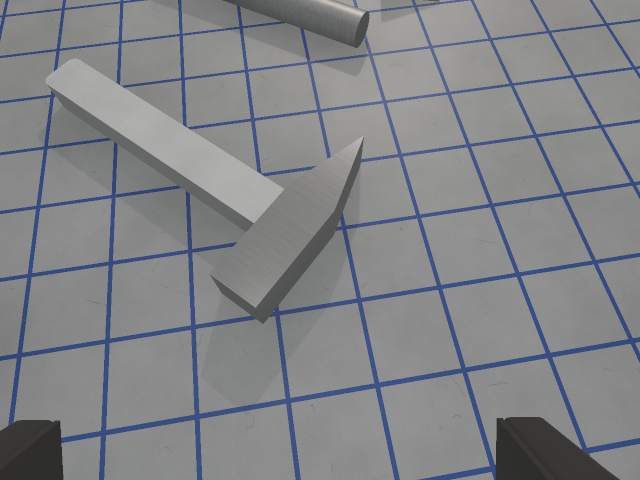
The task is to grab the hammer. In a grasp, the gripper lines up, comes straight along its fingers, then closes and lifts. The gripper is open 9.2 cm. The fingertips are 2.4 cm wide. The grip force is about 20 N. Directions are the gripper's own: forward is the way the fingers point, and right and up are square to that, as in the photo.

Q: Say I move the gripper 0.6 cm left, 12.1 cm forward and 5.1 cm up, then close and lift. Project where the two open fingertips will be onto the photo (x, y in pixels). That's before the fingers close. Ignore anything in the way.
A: [193, 219] and [387, 217]

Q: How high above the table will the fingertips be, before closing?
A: 1.7 cm

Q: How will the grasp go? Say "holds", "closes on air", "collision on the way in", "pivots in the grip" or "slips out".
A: slips out

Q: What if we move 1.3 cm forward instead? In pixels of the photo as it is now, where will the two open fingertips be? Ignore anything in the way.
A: [95, 441] and [474, 439]

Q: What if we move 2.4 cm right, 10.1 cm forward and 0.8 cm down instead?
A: [251, 353] and [461, 351]

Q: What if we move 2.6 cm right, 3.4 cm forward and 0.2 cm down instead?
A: [223, 409] and [540, 407]
